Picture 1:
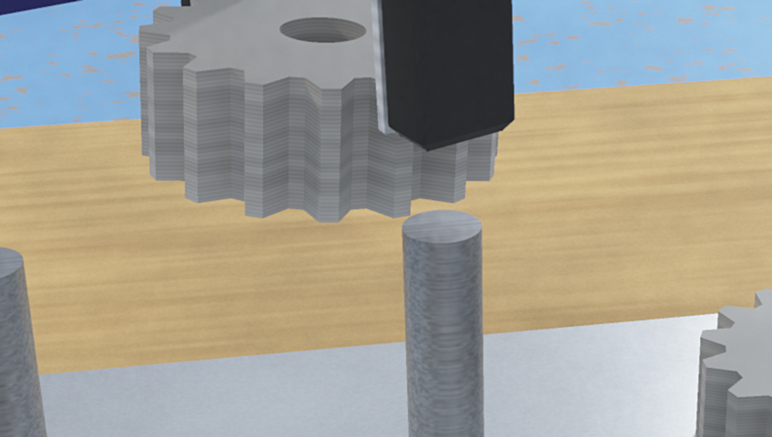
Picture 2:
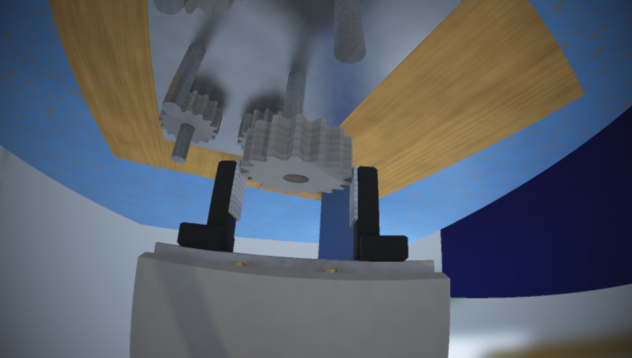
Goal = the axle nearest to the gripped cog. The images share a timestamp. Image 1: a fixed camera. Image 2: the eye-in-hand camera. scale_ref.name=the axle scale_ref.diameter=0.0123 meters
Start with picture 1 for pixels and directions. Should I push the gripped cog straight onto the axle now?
Not yet. Swing the gripped cog's tail end 4° left, pivoting on its leading end. Shift the gripped cog 18 mm right and 2 mm away from the camera. Then slide it straight on.
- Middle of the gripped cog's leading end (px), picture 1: (320, 152)
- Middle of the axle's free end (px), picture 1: (441, 226)
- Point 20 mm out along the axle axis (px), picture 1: (439, 103)
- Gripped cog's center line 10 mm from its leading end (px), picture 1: (321, 88)
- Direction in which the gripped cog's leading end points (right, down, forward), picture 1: [-0.03, 0.92, 0.39]
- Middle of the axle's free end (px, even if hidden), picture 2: (289, 136)
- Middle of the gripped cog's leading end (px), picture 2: (299, 142)
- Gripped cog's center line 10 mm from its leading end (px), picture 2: (297, 161)
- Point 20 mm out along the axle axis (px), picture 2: (286, 167)
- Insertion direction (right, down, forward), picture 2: [0.06, -0.93, 0.37]
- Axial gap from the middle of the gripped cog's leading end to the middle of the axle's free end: 13 mm
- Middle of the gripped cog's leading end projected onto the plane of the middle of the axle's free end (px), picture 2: (301, 120)
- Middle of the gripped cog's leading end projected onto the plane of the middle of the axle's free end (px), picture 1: (324, 234)
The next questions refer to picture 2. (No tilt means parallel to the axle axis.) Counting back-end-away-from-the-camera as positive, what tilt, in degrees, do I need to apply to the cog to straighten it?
-4 degrees
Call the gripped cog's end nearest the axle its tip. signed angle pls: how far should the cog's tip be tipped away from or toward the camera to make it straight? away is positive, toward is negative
+4°
